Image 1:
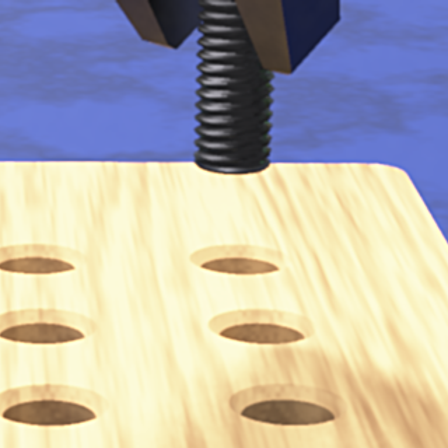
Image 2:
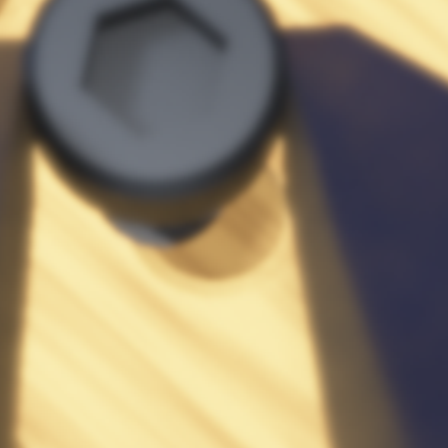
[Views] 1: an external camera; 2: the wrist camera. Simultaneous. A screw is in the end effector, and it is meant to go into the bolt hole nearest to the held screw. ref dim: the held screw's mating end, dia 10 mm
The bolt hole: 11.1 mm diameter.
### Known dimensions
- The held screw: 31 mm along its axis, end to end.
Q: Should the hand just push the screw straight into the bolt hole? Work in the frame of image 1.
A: Not yet. Move the screw 5 mm right and 1 mm to the near side. Then push it straight in.
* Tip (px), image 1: [231, 165]
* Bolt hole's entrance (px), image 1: [262, 326]
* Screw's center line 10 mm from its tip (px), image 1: [234, 87]
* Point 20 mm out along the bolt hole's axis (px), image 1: [268, 174]
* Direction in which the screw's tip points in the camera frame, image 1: [-0.03, 0.92, 0.39]
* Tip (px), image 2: [159, 179]
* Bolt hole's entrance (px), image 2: [214, 205]
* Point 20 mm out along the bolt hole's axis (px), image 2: [217, 145]
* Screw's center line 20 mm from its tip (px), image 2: [156, 108]
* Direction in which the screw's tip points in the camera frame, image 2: [0.04, 0.31, 0.95]
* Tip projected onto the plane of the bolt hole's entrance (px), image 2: [162, 239]
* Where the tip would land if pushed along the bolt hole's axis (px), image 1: [226, 322]

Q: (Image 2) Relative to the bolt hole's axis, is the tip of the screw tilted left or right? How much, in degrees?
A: 0°
